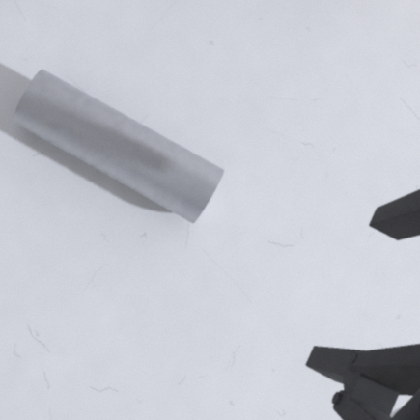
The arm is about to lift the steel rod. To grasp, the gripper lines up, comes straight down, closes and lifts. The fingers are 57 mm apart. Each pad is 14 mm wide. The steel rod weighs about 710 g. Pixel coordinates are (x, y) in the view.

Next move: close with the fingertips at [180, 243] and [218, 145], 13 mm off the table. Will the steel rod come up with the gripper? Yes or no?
No
